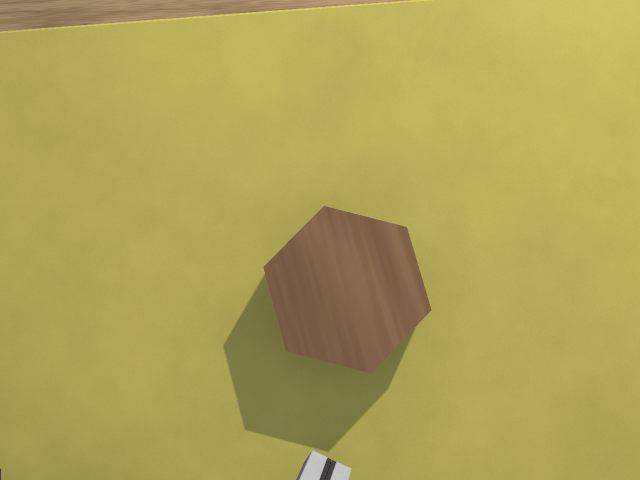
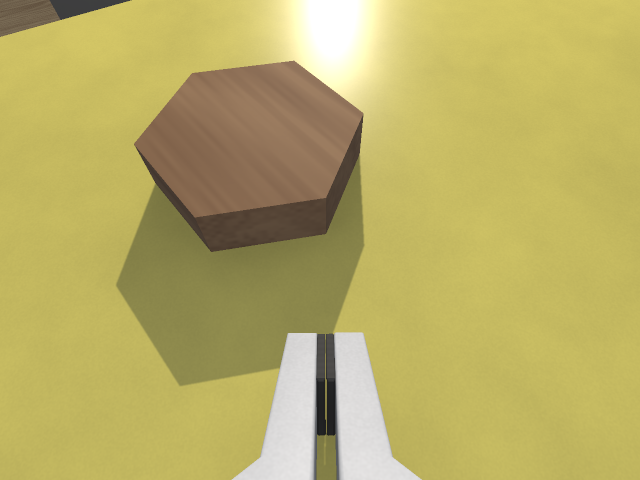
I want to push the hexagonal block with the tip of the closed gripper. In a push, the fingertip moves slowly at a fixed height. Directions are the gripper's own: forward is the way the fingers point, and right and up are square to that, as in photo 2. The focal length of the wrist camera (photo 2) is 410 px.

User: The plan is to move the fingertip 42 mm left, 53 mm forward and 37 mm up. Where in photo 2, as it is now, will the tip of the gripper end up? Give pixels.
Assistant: [206, 176]

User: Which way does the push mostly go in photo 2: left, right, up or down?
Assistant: up

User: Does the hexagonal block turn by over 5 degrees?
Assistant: Yes
